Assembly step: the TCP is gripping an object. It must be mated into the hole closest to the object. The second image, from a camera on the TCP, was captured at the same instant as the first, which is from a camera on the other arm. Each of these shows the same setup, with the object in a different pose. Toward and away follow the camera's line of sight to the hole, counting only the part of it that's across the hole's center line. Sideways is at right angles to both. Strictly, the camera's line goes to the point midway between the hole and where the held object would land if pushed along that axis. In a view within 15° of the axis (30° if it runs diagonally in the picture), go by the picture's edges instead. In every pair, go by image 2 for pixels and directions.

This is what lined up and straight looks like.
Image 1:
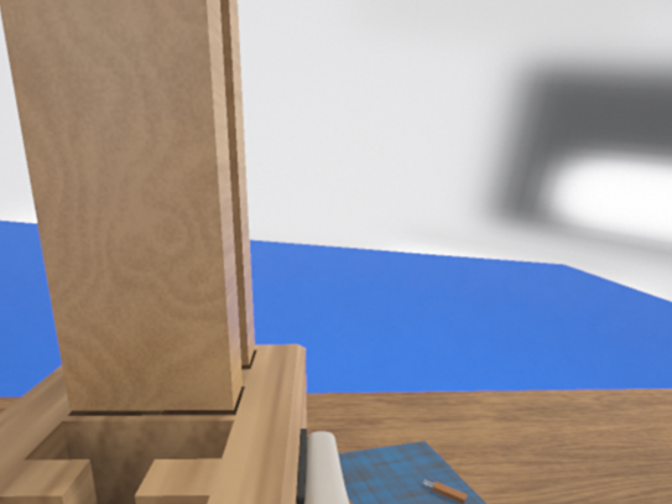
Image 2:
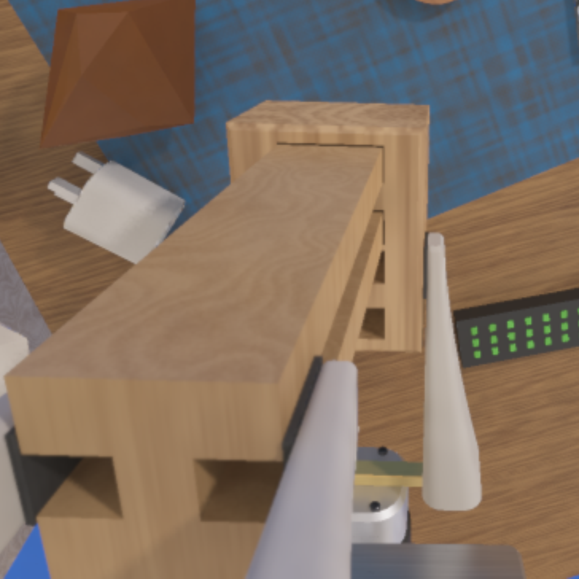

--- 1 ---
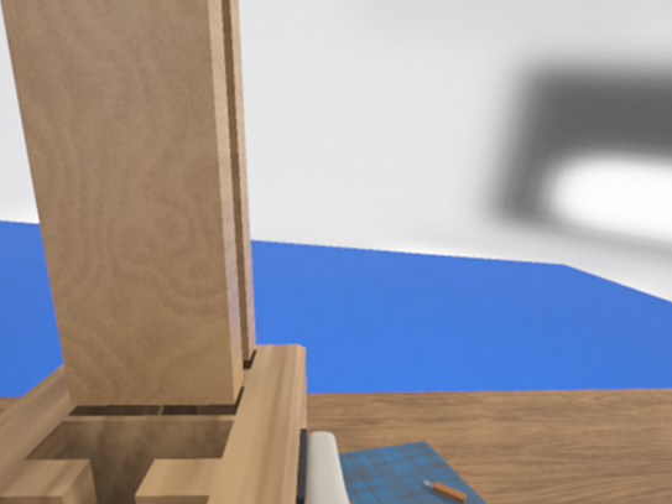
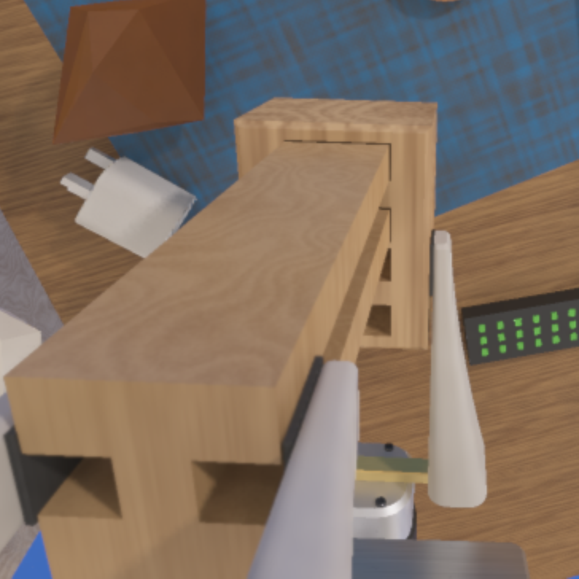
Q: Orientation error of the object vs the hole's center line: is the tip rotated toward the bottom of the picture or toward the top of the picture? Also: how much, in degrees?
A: 0°
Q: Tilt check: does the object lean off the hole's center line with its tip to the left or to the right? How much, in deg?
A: 0°
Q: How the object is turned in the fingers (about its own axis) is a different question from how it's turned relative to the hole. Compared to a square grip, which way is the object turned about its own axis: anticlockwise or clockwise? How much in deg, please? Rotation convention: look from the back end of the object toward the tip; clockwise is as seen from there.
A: 0°
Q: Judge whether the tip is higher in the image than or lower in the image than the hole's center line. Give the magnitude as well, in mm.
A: Higher, 0.4 mm
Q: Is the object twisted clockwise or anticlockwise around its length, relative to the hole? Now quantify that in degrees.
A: 0°
